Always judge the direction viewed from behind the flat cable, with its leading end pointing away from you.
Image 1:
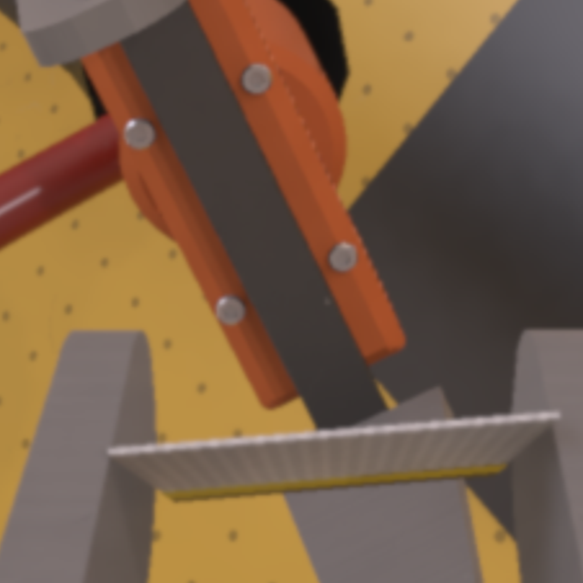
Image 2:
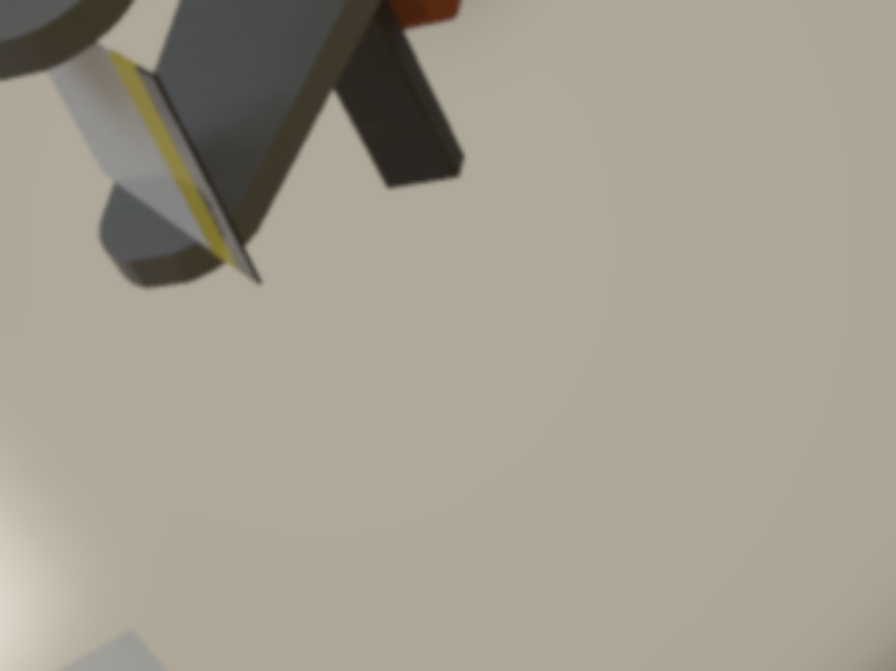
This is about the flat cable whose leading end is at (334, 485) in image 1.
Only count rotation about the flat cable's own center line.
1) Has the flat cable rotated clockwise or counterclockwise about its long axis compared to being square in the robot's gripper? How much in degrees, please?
4.6° counterclockwise

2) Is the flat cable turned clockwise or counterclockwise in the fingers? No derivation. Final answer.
counterclockwise
